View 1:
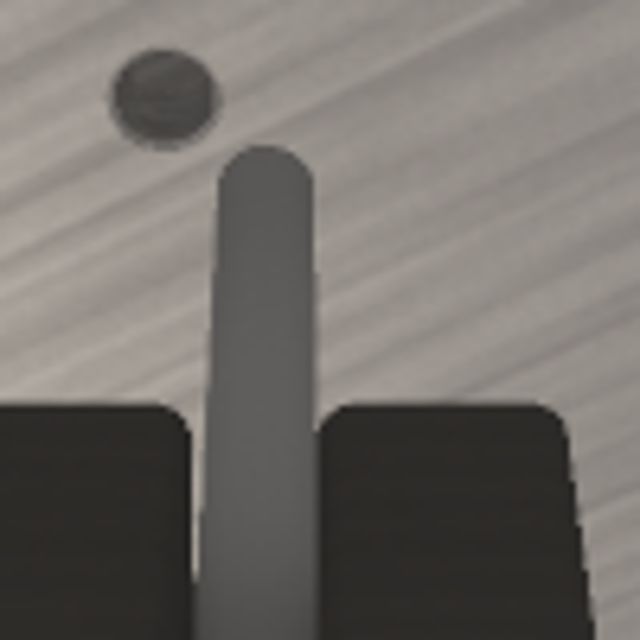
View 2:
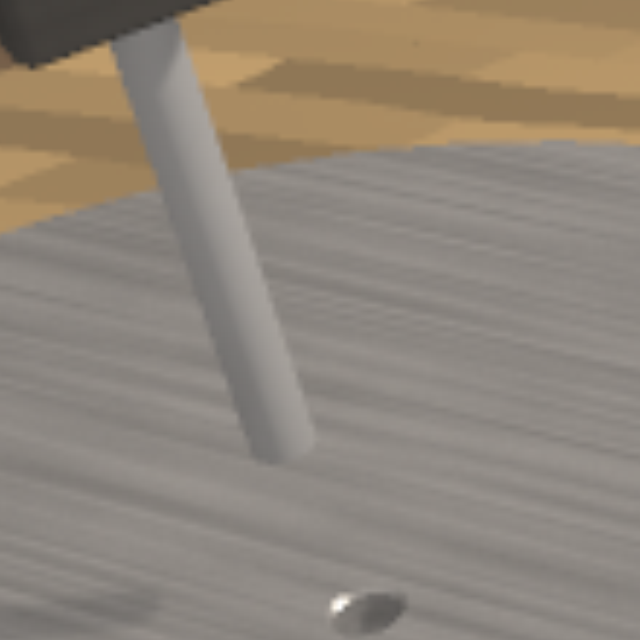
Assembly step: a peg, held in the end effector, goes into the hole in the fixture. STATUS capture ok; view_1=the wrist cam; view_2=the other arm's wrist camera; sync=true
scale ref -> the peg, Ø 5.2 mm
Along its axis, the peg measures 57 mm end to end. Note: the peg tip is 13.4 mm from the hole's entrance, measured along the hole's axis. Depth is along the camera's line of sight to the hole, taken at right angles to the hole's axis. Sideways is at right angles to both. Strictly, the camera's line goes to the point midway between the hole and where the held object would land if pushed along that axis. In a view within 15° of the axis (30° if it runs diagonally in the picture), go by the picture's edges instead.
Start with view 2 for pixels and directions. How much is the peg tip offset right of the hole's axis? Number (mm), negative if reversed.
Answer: -1.9
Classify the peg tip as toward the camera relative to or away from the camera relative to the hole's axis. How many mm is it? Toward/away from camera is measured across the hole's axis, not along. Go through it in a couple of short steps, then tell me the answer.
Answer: View 2: tip at [284, 445], hole at [366, 611]
View 1: tip at [265, 189], hole at [164, 99]
Let g be the gap along the axis, d the offset away from view 2's camera, and s the offset to the right in view 2
s ≈ -1.9 mm
In view 2 it looks 14.3 mm out along the axis: 0.83 g + 0.55 d = 14.3
In view 1 it looks 5.7 mm across the axis (right is positive): 1.0 d - 0.09 s = 5.7
Solving: g = 13.6 mm, d = 5.5 mm
Answer: Away, 5.5 mm
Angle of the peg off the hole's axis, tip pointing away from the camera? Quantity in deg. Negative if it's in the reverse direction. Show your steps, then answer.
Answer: Tip at [284, 445]
30 mm back along its center line: [169, 109]
If it were straight, that would be at [169, 109]
The difference has a component of 0.0 px toward the camera
At about 6.12 px/mm, that's 0.0 / 6.12 = 0.0 mm
Its back end leans asin(0.0 / 30) = 0° that way
Answer: 0
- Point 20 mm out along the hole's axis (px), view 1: [150, 258]
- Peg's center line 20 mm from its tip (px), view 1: [261, 369]
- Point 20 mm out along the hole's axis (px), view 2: [296, 403]
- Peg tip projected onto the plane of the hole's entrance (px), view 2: [330, 582]
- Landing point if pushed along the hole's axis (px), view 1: [268, 86]
